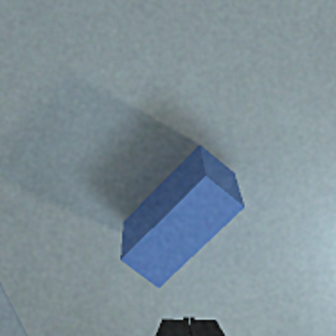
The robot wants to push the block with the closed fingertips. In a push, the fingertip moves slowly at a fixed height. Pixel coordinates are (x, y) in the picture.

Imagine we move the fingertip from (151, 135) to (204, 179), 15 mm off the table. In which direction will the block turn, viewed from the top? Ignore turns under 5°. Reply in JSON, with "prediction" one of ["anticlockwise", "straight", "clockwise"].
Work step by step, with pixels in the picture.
In the picture, it goes mostly right.
The center of mass is at (179, 215).
The push's line passes above the center of mass.
Pushing right, above the center of mass, turns it clockwise.
Answer: {"prediction": "clockwise"}
